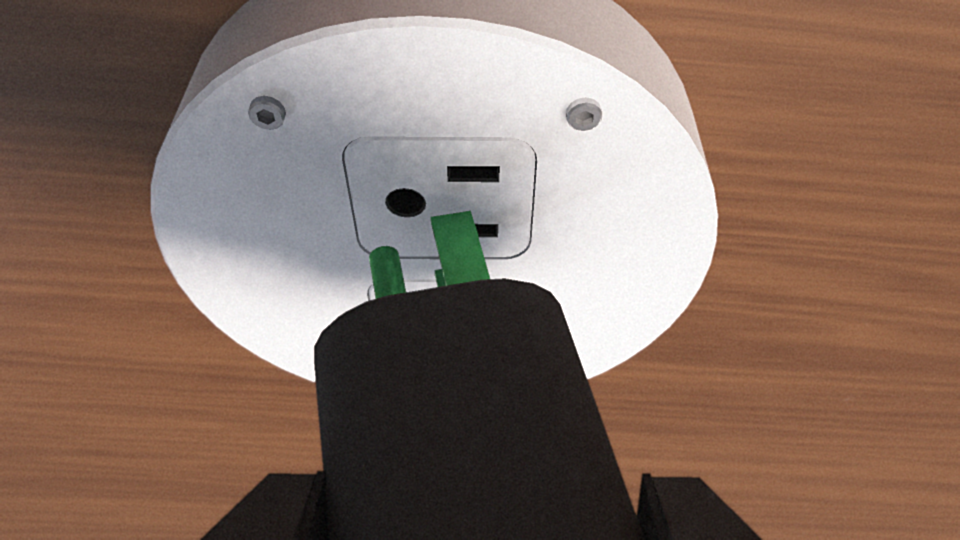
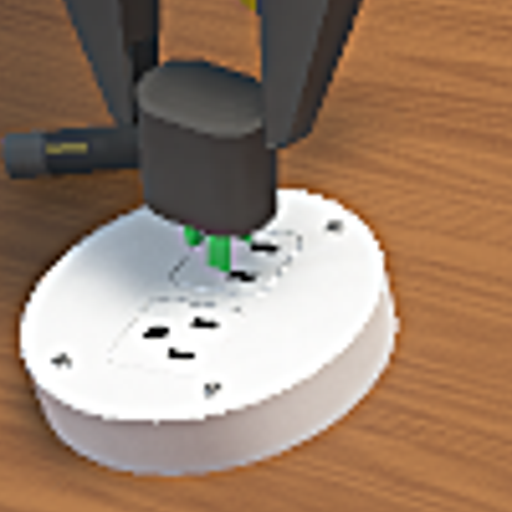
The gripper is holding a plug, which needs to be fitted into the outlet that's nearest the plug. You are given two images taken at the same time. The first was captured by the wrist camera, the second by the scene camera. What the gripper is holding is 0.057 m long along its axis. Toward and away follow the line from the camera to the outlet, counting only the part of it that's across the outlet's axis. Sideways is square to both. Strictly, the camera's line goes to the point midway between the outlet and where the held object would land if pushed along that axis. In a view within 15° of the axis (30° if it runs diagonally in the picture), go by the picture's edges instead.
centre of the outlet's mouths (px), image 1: [442, 203]
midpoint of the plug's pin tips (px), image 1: [420, 247]
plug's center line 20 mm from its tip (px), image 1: [442, 349]
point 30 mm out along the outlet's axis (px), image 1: [432, 358]
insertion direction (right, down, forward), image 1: [0.01, -0.76, 0.65]
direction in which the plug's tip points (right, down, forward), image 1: [-0.21, -0.75, 0.63]
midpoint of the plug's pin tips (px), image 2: [214, 248]
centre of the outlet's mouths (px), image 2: [237, 259]
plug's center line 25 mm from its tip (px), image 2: [211, 182]
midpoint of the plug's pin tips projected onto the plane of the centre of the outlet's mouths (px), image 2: [219, 265]
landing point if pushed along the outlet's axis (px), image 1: [422, 219]
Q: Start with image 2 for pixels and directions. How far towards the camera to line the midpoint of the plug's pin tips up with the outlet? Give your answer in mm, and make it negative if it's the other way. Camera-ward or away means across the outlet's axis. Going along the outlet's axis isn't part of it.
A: -0.8
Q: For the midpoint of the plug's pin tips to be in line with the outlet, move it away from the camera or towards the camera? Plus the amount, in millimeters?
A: away, 0.8 mm
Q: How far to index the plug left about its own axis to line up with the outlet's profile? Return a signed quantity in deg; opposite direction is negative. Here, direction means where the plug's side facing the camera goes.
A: 0
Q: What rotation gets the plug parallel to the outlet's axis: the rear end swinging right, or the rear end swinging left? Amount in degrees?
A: left, 10 degrees
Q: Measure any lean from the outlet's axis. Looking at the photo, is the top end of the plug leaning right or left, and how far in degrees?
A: Right, 10°
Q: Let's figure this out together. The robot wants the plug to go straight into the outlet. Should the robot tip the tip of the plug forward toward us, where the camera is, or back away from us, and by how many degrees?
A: Forward toward us, 9 degrees.
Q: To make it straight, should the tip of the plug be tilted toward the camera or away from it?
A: The tip should be tilted 9° toward the camera.
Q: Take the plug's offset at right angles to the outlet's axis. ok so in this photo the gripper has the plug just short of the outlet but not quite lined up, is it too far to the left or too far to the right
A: too far to the left
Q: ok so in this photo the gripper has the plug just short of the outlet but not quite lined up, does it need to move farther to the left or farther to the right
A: farther to the right
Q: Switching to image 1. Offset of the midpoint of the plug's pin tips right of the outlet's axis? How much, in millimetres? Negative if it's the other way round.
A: -3.0
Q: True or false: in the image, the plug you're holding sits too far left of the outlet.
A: True
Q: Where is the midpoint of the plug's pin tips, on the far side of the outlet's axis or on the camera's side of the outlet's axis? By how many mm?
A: far side, 4.1 mm
